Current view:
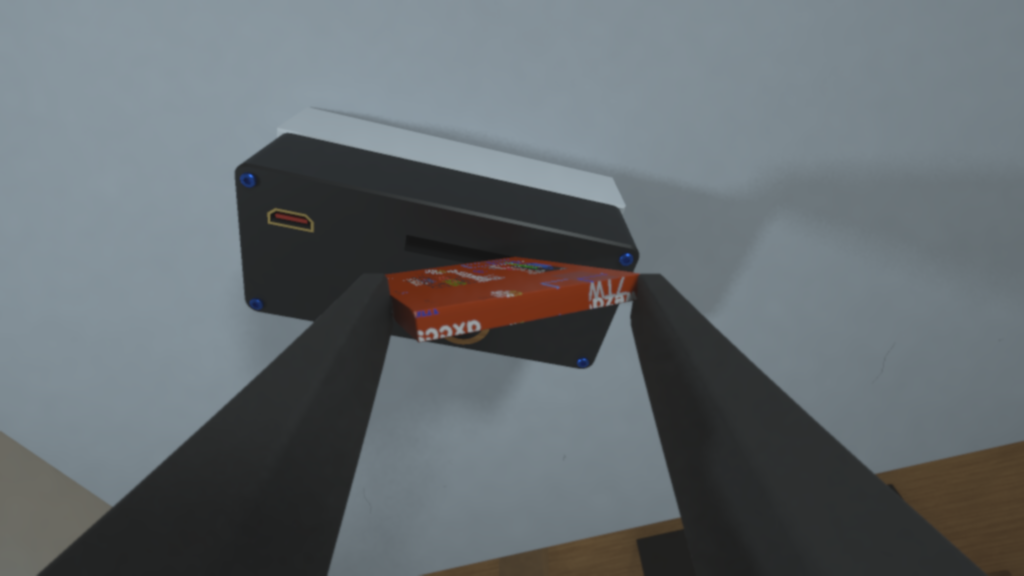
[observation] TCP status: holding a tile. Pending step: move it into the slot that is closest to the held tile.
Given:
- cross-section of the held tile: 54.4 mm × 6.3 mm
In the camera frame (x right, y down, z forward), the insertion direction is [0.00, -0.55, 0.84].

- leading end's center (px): x=445, y=275
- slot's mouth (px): x=477, y=257
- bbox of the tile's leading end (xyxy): [365, 257, 516, 296]
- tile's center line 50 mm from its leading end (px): x=500, y=292
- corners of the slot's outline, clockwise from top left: x=406, y=234, x=548, y=263, x=544, y=278, x=404, y=250
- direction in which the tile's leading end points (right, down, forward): [-0.41, -0.11, 0.91]
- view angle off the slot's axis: 30°
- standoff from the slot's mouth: 16.8 mm
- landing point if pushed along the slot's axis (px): x=450, y=252
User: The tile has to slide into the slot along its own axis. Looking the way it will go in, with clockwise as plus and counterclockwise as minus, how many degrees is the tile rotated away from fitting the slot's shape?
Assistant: -13°
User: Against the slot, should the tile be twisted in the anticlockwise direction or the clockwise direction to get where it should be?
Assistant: clockwise
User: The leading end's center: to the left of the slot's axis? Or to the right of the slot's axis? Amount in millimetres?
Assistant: left, 10.1 mm
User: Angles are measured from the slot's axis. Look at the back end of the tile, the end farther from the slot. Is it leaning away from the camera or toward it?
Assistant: Toward it
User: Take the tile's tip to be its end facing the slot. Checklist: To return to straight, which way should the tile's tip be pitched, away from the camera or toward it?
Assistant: The tip should be pitched 30° toward the camera.
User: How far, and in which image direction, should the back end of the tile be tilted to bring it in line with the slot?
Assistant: 19° to the left
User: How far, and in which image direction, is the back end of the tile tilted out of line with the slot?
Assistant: 19° to the right
